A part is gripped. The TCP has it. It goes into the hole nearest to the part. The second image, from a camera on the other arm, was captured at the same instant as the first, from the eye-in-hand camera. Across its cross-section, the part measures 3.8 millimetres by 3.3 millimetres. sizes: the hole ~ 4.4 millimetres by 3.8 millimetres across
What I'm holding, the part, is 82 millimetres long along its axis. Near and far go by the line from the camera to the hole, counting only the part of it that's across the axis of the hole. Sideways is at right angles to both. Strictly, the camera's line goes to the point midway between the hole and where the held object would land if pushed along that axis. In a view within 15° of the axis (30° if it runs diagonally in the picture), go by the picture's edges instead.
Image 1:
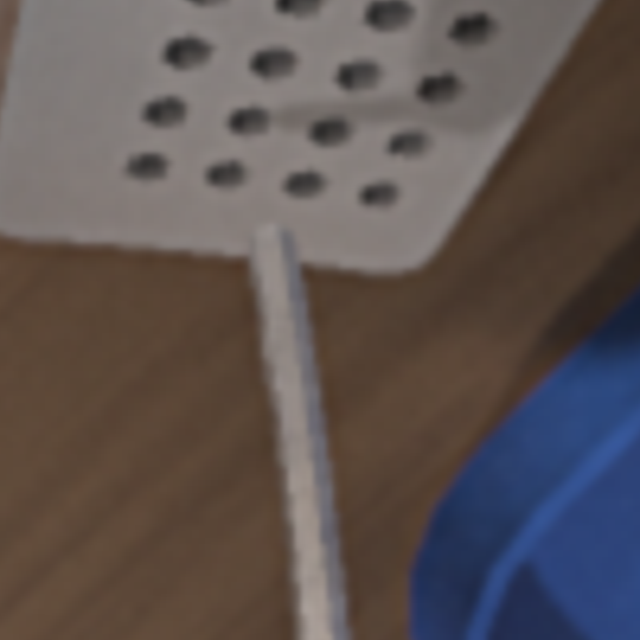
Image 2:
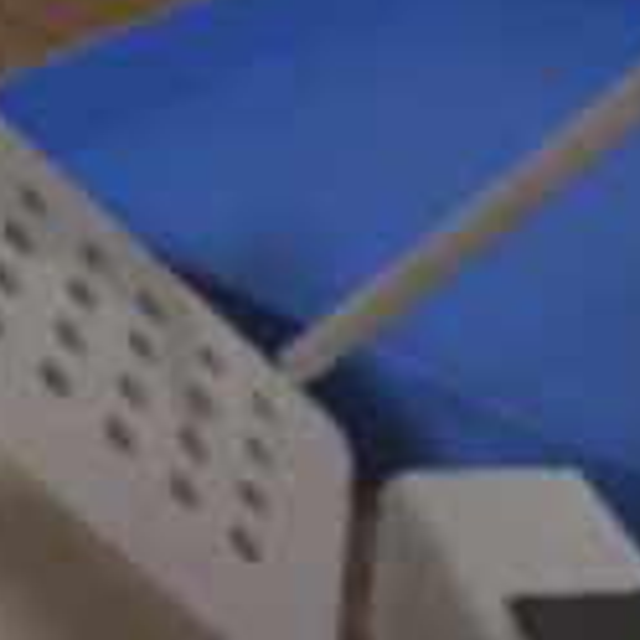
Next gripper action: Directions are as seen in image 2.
It's lined up and straight, so guide it straight in.
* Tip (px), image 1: [270, 236]
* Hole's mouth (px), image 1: [250, 122]
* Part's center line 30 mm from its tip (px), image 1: [316, 581]
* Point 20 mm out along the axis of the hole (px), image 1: [284, 321]
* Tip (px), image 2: [291, 369]
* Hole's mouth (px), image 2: [194, 444]
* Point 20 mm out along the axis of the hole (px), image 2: [361, 315]
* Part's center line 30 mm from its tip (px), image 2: [560, 157]
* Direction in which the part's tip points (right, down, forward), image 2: [-0.64, 0.59, 0.49]
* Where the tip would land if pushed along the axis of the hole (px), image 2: [194, 444]
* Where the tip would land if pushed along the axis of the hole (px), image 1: [250, 122]
